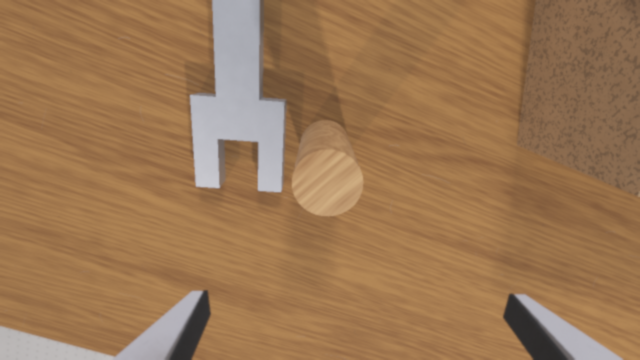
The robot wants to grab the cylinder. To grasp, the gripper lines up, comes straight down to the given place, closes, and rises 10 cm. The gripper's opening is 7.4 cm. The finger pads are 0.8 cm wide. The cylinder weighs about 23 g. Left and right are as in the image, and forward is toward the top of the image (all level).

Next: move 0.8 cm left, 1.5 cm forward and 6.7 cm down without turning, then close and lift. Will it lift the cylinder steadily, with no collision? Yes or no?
Yes
